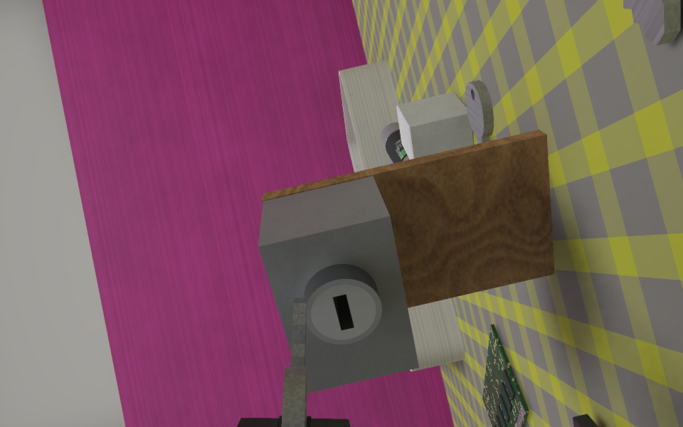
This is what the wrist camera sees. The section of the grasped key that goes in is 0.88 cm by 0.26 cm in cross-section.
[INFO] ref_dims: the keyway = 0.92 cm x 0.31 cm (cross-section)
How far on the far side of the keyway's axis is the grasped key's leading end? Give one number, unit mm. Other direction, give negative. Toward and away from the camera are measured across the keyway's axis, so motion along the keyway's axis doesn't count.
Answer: -4.3

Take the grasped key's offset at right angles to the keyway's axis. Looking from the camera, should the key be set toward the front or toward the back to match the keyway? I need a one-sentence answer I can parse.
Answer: It should be set toward the back.

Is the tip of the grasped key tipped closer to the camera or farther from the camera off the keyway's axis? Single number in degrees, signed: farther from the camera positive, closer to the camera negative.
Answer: -11

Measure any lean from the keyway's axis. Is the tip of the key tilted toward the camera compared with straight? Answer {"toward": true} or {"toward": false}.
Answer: {"toward": true}

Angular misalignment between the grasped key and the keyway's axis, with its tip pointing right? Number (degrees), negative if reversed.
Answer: 4

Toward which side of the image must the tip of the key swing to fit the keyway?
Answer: Left

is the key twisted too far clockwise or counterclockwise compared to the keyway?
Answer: clockwise

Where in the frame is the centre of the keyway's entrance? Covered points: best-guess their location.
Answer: (343, 312)

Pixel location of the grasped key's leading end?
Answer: (300, 302)

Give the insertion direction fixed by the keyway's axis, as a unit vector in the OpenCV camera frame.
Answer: [-0.09, -0.40, 0.91]

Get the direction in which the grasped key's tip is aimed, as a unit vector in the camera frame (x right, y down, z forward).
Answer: [-0.03, -0.57, 0.82]

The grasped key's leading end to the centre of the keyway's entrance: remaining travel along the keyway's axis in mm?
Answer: 0.5 mm

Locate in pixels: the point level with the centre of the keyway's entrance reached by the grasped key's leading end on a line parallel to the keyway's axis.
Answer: (300, 301)

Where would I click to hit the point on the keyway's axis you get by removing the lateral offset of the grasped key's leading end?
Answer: (343, 313)

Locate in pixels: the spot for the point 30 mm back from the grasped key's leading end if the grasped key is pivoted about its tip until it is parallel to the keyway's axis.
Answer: (304, 398)

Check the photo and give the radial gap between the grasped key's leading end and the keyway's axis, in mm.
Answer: 10.3 mm
